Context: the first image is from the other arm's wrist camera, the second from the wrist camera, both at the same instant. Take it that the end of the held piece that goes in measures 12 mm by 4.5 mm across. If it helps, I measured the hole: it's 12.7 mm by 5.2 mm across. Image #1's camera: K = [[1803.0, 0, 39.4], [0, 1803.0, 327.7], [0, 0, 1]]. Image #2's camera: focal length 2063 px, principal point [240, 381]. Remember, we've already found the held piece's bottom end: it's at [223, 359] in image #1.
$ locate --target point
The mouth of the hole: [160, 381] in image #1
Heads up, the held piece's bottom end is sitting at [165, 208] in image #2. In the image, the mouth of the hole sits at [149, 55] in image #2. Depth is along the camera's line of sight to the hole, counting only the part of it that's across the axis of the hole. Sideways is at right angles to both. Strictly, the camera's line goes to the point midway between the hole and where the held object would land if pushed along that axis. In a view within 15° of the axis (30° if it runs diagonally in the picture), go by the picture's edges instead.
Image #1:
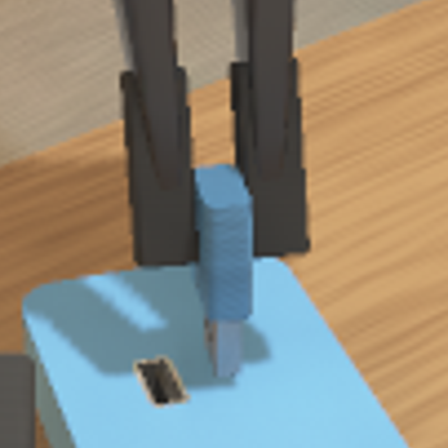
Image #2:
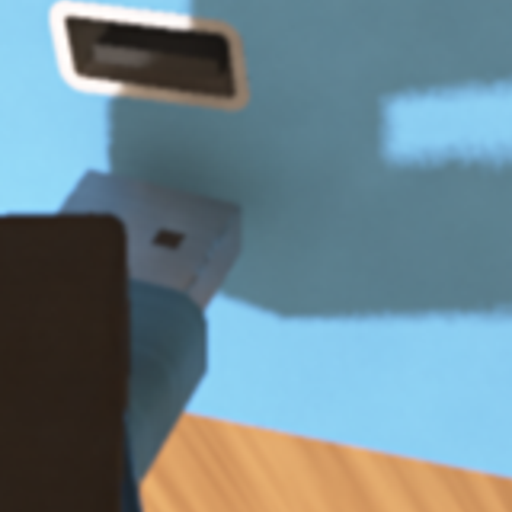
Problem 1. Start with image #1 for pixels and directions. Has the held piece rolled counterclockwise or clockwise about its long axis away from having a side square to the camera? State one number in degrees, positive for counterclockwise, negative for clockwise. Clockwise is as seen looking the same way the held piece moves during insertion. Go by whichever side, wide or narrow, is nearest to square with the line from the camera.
9.6
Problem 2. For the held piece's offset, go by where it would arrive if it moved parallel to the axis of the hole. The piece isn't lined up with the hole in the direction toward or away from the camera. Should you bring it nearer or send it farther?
Nearer
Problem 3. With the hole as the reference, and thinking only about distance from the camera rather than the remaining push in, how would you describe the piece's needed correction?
Closer to the camera
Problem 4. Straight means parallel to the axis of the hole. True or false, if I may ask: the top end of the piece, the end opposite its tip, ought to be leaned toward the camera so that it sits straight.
True
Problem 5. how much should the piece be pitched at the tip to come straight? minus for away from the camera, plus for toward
-2.3°
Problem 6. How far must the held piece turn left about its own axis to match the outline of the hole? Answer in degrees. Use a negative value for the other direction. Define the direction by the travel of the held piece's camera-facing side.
-7.2
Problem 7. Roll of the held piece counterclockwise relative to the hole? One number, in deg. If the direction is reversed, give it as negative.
-7.2
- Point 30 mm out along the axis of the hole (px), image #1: [157, 230]
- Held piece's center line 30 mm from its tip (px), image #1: [221, 203]
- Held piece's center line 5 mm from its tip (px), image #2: [137, 250]
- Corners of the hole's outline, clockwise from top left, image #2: [61, 12], [228, 33], [237, 99], [74, 77]
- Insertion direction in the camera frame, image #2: [0.40, -0.63, 0.67]
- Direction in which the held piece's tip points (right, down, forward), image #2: [0.36, -0.63, 0.69]
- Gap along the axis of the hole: 2.2 mm
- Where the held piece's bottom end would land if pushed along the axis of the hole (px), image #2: [178, 191]
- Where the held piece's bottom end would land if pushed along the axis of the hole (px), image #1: [223, 369]
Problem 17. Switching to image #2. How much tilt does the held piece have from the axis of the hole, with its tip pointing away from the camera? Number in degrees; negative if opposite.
1.5
